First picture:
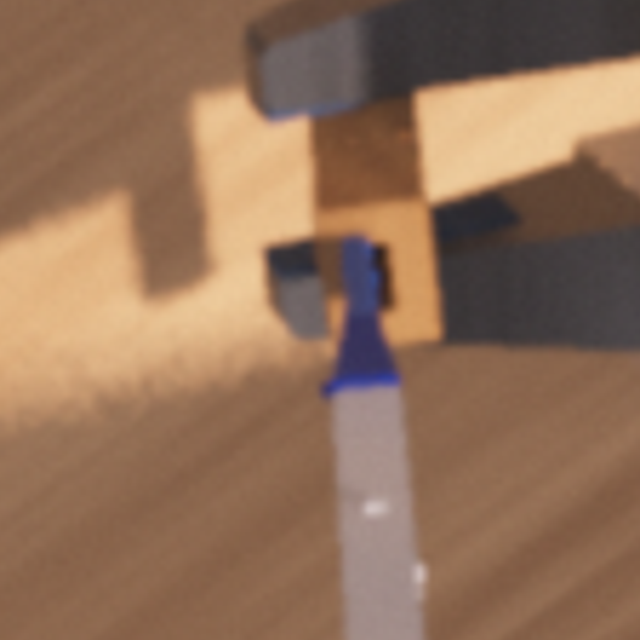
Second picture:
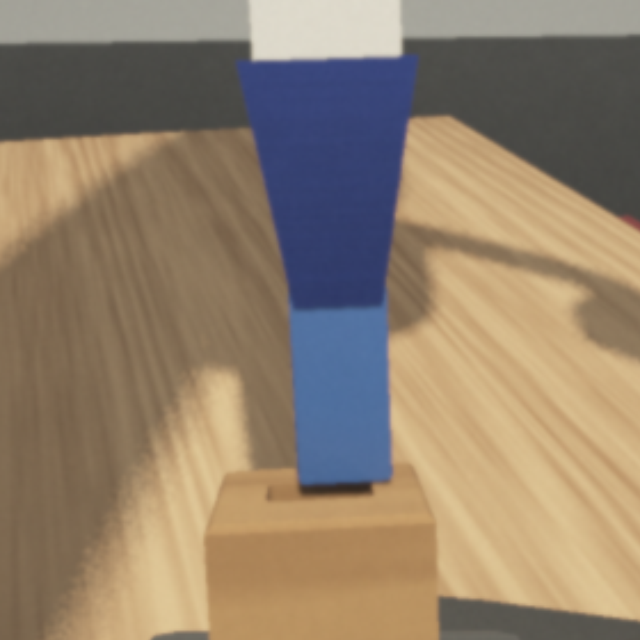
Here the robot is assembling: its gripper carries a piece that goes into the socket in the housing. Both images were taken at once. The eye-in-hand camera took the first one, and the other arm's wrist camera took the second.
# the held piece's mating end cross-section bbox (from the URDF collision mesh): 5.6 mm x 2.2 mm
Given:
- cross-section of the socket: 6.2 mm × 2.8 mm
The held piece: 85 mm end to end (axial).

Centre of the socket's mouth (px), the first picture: (376, 279)
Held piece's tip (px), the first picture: (358, 265)
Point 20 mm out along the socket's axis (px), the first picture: (383, 416)
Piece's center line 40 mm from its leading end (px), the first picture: (381, 569)
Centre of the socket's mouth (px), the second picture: (320, 490)
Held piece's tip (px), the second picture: (345, 475)
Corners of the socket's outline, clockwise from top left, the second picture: (268, 484), (371, 479), (374, 496), (265, 502)
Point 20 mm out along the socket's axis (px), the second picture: (307, 143)
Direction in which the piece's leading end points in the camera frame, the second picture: [0.04, 0.99, 0.15]
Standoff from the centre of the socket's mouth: 0.4 mm
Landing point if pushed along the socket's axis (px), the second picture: (345, 481)
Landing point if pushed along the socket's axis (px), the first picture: (358, 263)

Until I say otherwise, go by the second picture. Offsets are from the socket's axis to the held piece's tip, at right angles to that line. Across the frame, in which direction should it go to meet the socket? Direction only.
left

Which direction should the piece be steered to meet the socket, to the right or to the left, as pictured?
It should be steered to the left.

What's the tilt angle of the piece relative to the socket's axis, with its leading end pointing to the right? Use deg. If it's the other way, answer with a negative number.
+1

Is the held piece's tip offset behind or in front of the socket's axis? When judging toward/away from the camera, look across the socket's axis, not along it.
Behind

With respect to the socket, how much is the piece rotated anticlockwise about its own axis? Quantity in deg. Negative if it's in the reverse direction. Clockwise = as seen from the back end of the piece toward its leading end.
-2

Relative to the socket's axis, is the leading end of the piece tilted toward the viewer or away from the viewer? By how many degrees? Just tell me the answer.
Away, 1 deg
